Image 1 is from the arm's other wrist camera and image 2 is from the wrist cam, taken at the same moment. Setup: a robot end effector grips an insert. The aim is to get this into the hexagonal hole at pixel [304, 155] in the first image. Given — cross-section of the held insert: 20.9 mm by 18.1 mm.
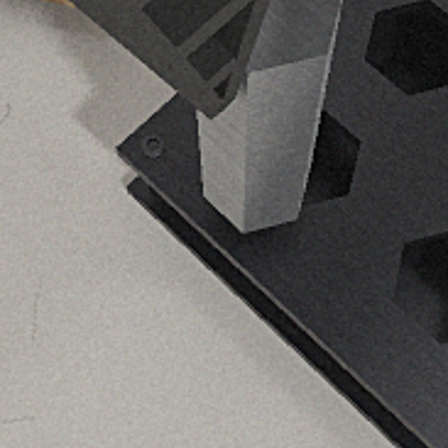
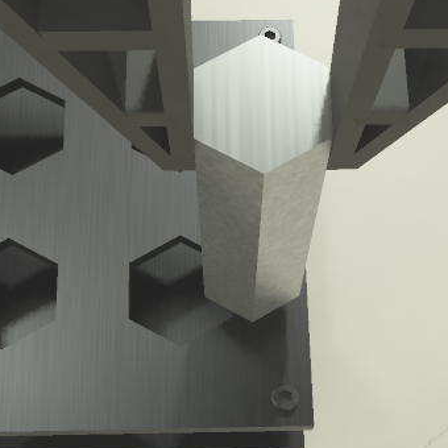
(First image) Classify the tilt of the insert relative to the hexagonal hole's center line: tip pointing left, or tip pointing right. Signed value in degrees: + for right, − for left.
1
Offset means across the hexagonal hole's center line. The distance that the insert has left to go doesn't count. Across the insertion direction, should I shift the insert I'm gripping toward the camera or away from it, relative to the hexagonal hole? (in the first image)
I should shift it away from the camera.
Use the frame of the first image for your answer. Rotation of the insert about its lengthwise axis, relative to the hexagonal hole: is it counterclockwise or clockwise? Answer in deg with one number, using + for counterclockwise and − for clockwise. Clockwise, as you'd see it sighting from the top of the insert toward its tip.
0
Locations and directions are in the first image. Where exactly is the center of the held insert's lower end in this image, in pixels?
[257, 183]
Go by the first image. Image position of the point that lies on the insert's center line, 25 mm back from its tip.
[260, 126]
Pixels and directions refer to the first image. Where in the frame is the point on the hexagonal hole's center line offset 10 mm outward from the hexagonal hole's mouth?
[308, 135]
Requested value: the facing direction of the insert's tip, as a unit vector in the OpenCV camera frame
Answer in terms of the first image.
[0.01, 0.36, 0.93]
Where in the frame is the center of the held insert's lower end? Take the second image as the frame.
[251, 270]
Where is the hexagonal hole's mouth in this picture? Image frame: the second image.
[180, 289]
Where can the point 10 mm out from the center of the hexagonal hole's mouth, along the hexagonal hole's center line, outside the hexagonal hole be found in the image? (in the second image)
[178, 271]
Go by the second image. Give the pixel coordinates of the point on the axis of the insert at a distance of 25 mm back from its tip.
[254, 217]
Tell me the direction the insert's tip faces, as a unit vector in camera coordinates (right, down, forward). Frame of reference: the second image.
[0.00, 0.32, 0.95]
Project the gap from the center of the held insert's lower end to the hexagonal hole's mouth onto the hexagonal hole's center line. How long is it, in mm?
10.1 mm
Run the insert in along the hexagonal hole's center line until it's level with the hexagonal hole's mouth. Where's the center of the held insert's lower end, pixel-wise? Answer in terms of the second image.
[250, 289]
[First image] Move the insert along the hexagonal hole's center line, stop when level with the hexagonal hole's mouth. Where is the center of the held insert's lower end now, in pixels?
[255, 201]
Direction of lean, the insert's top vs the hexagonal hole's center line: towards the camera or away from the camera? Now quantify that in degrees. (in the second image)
1 deg towards
